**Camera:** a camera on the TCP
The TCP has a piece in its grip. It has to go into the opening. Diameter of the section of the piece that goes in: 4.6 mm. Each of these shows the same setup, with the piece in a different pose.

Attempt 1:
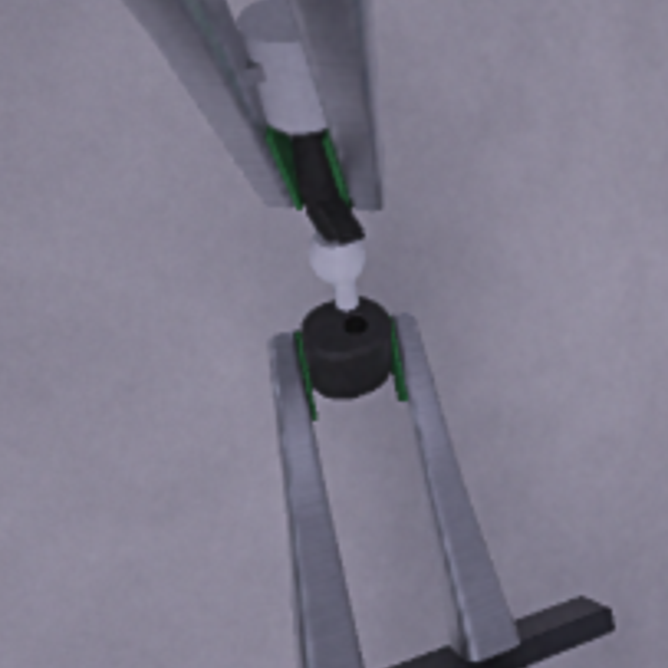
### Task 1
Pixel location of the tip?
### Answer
[347, 302]
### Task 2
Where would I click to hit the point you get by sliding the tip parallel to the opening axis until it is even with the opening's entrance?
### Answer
[349, 322]

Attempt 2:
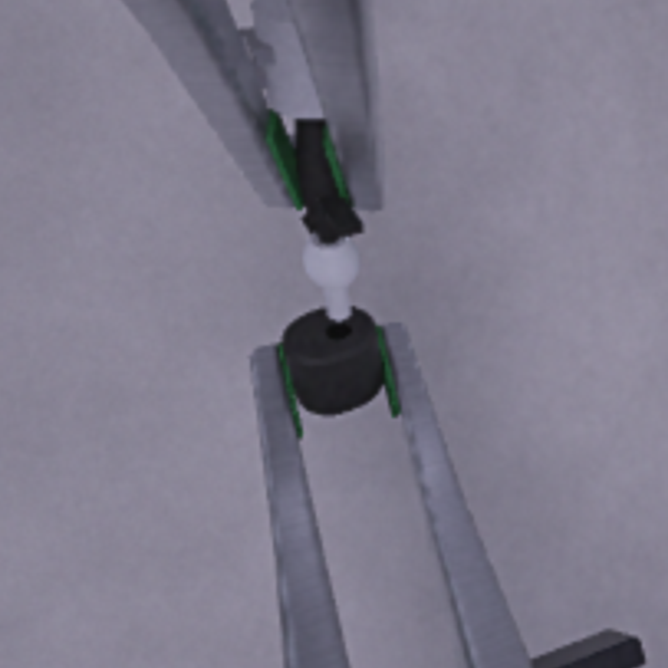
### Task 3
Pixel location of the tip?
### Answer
[339, 312]
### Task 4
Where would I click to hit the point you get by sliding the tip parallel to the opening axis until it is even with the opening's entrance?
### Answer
[341, 322]
